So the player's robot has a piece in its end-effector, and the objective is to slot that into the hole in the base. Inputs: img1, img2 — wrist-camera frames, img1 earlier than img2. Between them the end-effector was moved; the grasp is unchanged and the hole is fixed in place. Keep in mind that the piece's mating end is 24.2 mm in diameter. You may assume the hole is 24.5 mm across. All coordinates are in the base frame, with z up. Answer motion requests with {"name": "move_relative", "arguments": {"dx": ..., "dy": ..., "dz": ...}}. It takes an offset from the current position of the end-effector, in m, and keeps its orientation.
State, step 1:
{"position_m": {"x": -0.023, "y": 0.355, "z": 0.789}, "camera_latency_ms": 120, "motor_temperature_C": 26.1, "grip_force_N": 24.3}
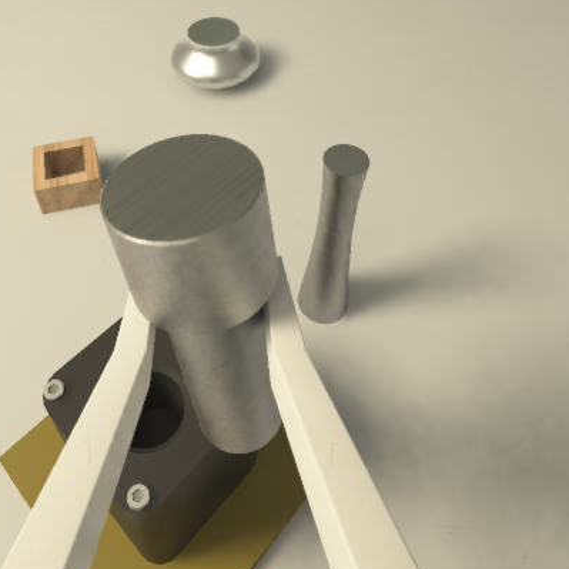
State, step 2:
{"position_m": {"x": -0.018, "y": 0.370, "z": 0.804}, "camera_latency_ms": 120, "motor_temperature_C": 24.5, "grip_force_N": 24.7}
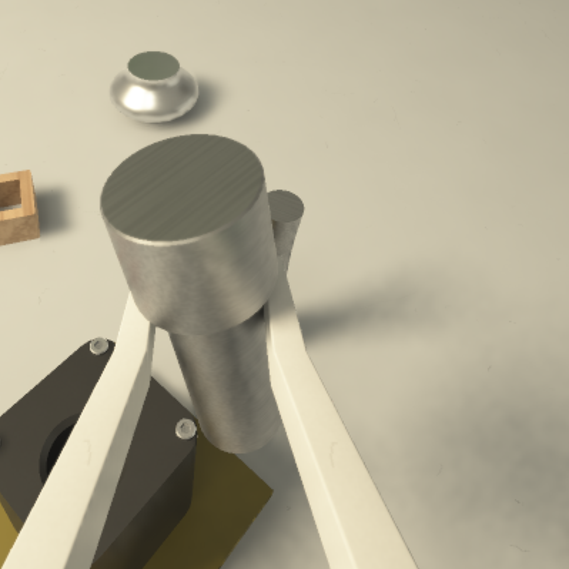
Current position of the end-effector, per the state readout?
{"x": -0.018, "y": 0.370, "z": 0.804}
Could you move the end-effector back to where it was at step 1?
{"name": "move_relative", "arguments": {"dx": -0.005, "dy": -0.015, "dz": -0.015}}
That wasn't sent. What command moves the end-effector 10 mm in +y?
{"name": "move_relative", "arguments": {"dx": 0.000, "dy": 0.010, "dz": 0.000}}
